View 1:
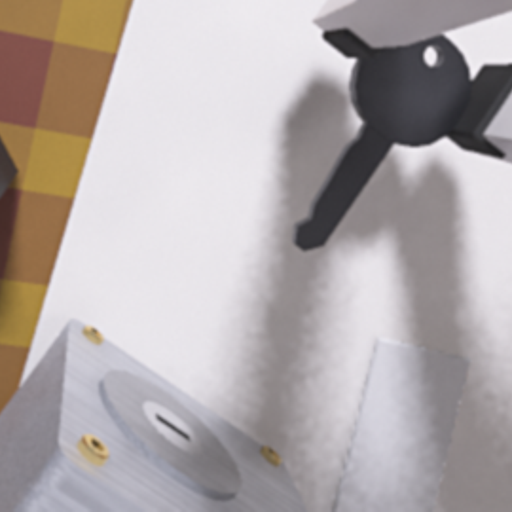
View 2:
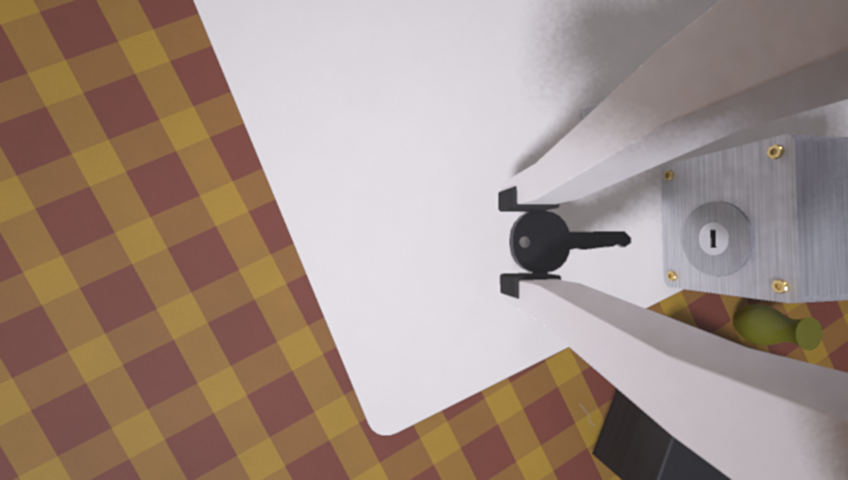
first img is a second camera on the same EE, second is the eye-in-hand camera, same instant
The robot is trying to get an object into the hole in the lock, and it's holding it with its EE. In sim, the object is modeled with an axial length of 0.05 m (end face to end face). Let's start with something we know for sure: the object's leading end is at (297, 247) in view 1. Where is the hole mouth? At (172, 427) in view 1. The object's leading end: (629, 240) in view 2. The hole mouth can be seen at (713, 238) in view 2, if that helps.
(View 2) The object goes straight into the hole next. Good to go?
Yes. It's lined up and straight, so push it straight in.
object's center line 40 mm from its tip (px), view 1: (416, 76)
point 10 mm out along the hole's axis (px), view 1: (205, 380)
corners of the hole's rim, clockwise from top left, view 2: (710, 229), (715, 229), (716, 248), (710, 248)
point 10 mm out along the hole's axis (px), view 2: (692, 239)
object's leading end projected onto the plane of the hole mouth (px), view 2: (713, 238)
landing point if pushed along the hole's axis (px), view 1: (172, 427)
